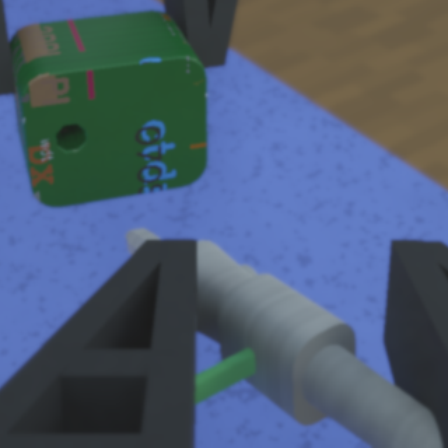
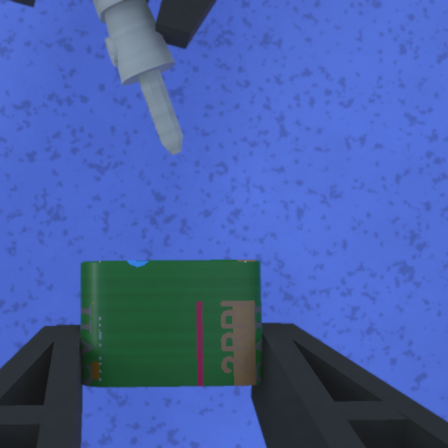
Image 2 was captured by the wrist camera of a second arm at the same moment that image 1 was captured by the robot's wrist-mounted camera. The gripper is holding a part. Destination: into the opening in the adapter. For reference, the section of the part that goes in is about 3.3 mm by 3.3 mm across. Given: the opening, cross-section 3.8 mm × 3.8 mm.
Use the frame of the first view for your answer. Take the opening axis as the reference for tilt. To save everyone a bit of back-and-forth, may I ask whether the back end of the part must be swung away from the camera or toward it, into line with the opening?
Away
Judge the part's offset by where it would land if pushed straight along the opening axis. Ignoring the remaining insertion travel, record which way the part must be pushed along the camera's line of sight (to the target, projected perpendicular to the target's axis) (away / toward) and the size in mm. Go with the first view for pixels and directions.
Toward, 5 mm
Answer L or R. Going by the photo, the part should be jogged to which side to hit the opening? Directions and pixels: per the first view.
L
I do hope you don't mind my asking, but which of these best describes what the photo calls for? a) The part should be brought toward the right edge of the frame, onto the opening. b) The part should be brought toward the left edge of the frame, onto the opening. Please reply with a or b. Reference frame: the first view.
b
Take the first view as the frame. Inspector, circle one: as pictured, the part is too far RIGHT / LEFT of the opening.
Right
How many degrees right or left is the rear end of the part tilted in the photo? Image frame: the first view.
21° right.
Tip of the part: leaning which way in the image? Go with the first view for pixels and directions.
Left
